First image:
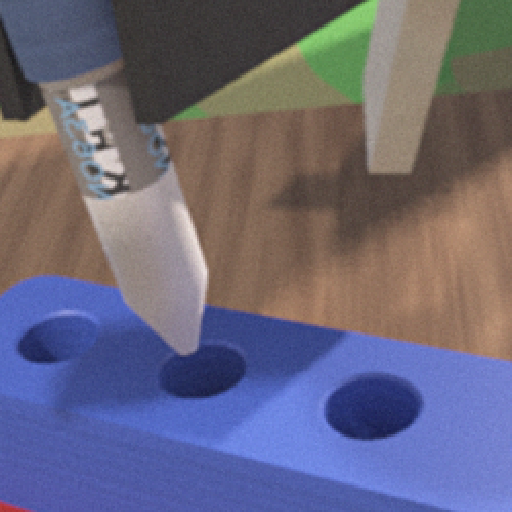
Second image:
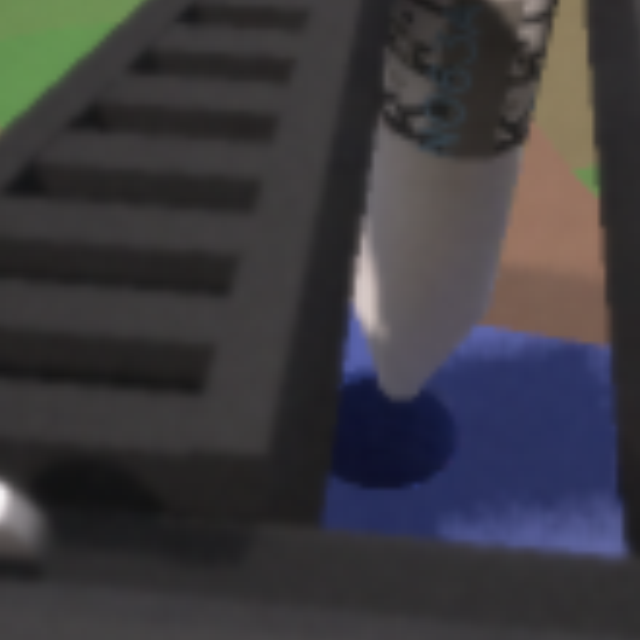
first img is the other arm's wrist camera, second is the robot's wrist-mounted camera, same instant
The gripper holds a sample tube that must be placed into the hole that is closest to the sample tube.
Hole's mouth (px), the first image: (201, 367)
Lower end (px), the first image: (187, 348)
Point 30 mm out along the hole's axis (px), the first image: (168, 201)
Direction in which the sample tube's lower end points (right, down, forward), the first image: [0.26, 0.70, 0.67]
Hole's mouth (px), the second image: (381, 425)
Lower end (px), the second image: (399, 387)
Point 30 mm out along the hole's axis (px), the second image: (389, 161)
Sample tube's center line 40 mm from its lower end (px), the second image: (471, 17)
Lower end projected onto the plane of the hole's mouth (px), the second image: (397, 422)
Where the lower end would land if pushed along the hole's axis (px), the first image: (192, 369)
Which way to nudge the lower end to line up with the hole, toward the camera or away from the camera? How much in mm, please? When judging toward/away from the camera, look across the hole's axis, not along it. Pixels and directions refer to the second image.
Toward, 0.6 mm
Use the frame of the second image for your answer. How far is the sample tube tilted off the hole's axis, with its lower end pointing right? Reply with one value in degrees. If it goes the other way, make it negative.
-7.1
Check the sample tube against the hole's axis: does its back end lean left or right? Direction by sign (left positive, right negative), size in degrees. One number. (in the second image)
-7.1
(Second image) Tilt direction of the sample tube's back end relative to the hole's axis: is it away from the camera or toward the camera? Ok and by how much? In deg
Away, 0.4°
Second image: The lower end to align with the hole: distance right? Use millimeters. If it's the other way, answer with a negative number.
-1.5
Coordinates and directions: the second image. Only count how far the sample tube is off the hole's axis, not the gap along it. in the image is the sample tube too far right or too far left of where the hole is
too far right
